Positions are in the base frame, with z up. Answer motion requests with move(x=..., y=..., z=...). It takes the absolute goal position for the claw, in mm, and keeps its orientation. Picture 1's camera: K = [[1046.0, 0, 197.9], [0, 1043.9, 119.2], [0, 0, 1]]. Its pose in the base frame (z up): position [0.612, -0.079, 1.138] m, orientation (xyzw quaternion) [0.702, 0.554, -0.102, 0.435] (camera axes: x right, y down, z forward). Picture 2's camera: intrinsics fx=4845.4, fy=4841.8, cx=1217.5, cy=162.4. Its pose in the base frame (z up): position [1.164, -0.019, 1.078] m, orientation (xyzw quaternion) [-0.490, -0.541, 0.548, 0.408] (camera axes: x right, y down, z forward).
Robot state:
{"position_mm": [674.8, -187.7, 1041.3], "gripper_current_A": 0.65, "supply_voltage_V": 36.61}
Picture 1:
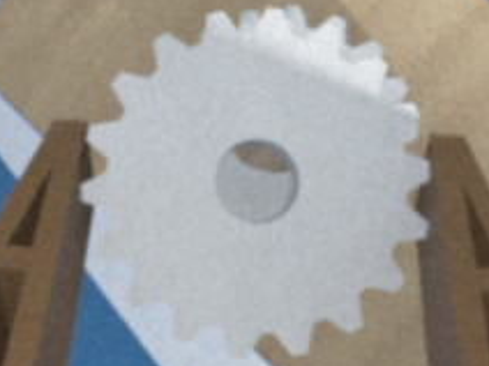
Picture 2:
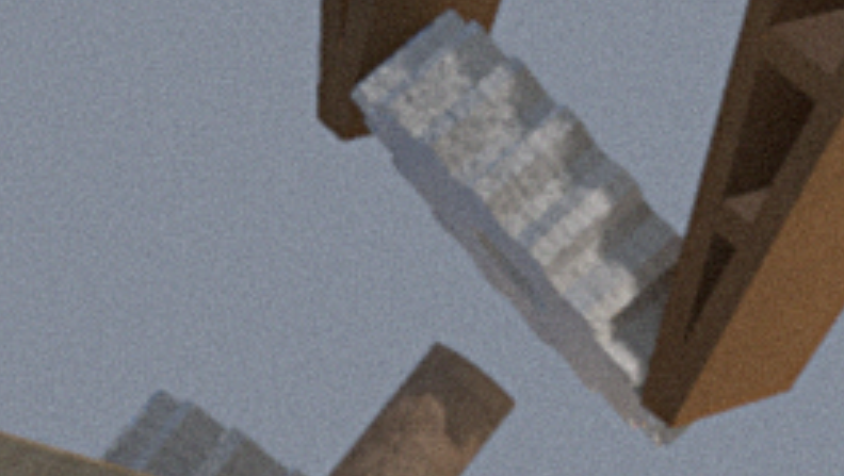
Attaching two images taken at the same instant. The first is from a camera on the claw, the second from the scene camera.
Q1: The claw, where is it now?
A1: [674.8, -187.7, 1041.3]

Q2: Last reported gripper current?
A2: 0.65 A

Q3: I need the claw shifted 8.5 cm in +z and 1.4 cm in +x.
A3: move(x=688.8, y=-187.7, z=1126.3)
